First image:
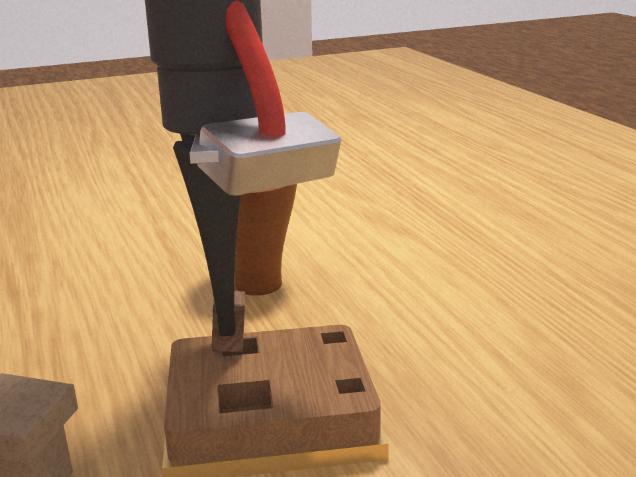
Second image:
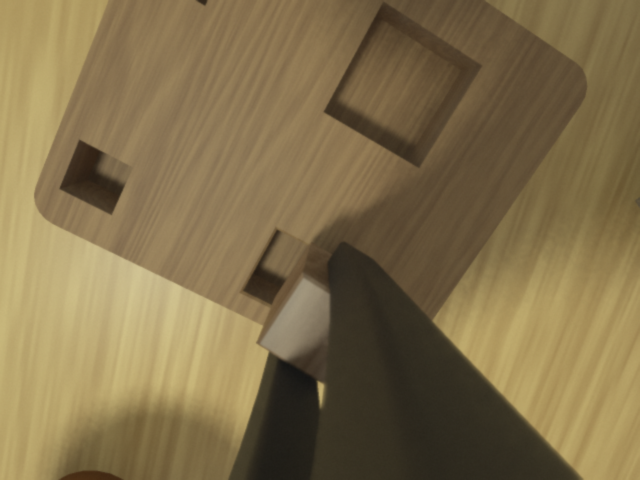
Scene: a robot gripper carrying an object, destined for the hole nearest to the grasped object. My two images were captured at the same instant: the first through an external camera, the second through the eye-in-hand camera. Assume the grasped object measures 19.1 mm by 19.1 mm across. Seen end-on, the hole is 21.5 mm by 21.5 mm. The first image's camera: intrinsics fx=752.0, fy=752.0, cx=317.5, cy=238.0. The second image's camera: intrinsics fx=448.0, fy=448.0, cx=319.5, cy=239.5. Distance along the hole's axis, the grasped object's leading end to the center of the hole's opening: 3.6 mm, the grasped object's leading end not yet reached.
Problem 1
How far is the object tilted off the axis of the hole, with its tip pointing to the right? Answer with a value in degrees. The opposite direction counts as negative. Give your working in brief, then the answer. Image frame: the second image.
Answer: Tip at (321, 286)
30 mm back along its center line: (317, 327)
If it were straight, that would be at (326, 338)
The difference has a component of 9.2 px to the left
At about 4.55 px/mm, that's 9.2 / 4.55 = 2.0 mm
Its tail end leans asin(2.0 / 30) = 4° that way, so its tip points to the right
Final answer: +4

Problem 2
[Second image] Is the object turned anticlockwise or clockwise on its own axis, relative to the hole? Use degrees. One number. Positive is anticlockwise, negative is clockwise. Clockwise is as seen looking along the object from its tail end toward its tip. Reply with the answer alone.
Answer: -3

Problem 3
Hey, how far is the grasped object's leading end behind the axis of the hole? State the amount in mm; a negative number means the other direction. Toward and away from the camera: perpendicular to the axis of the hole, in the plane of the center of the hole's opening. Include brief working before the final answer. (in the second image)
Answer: The second image: tip at (321, 286), hole at (292, 278)
The first image: tip at (227, 344), hole at (240, 346)
Let g be the gap along the axis, d the offset away from the second image's camera, and s the offset to the right in the second image
s ≈ 8.5 mm
In the second image it looks 1.7 mm out along the axis: 0.37 g + 0.93 d - 0.08 s = 1.7
In the first image it looks 1.7 mm out along the axis: 0.88 g + 0.41 d - 0.23 s = 1.7
Solving: g = 3.6 mm, d = 1.1 mm
Final answer: +1.1

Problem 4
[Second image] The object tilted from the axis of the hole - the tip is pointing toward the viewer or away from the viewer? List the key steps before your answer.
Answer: Tip at (321, 286)
30 mm back along its center line: (317, 327)
If it were straight, that would be at (326, 338)
The difference has a component of 11.0 px toward the viewer
At about 4.09 px/mm, that's 11.0 / 4.09 = 2.7 mm
Its tail end leans asin(2.7 / 30) = 5° that way, so its tip points away from the viewer
Final answer: away

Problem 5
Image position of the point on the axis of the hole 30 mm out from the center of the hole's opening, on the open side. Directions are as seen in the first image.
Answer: (237, 302)

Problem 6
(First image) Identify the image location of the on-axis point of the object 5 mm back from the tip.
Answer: (227, 337)

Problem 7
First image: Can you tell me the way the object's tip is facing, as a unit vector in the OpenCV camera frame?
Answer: [-0.08, 0.93, 0.37]

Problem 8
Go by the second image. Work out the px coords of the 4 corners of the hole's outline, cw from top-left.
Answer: (276, 229), (342, 264), (306, 323), (242, 291)

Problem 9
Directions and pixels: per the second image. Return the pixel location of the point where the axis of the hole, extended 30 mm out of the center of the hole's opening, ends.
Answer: (288, 326)

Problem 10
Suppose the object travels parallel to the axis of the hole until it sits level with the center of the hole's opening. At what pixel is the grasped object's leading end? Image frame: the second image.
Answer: (321, 281)

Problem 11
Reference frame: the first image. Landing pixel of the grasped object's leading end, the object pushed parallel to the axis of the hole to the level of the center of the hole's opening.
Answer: (228, 349)
